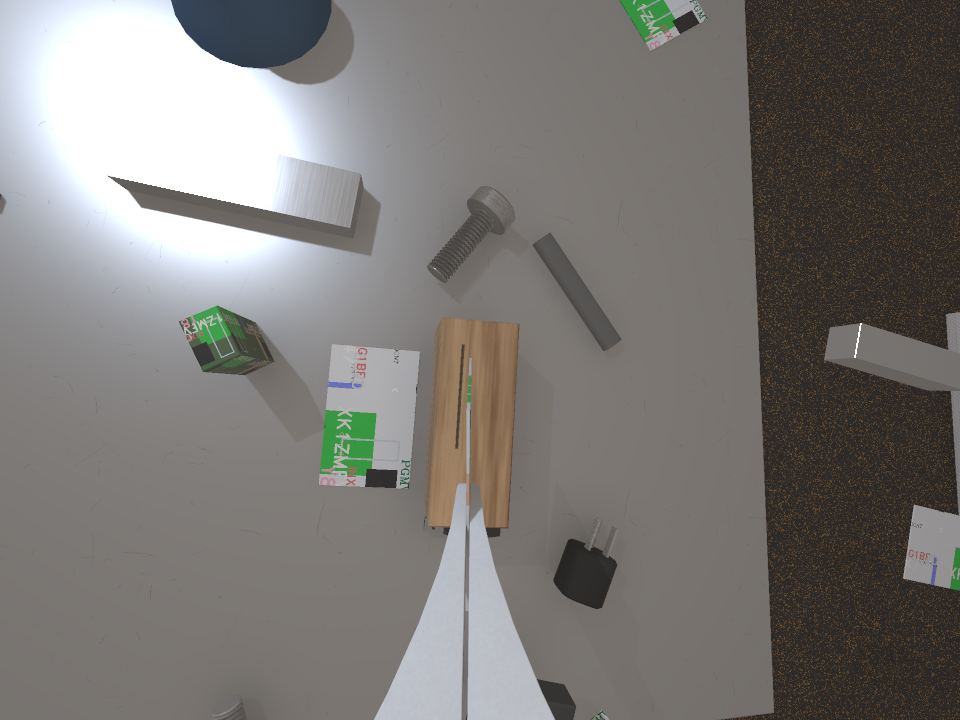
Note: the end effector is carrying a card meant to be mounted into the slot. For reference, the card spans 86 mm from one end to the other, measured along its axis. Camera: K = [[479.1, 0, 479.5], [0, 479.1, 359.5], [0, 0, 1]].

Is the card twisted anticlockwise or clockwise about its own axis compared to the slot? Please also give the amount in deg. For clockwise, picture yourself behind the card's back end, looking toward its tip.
4° anticlockwise

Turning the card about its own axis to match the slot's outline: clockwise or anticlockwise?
clockwise

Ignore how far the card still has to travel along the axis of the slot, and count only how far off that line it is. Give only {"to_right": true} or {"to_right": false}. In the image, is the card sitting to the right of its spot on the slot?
{"to_right": false}

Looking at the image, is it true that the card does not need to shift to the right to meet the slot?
No

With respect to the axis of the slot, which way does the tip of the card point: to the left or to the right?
right

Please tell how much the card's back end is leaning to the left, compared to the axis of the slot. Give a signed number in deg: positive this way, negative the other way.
+8
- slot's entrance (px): (460, 396)
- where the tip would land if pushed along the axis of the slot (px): (458, 414)
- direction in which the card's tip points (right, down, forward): [-0.01, -0.15, 0.99]
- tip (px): (470, 420)
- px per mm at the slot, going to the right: 1.9

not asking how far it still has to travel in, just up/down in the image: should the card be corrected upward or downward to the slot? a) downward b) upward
b

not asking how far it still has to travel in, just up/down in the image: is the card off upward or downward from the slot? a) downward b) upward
a

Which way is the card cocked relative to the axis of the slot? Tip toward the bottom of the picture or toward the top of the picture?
up
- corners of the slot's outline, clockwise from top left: (461, 346), (464, 346), (458, 447), (455, 446)
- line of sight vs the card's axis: 16°
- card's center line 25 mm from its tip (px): (469, 438)
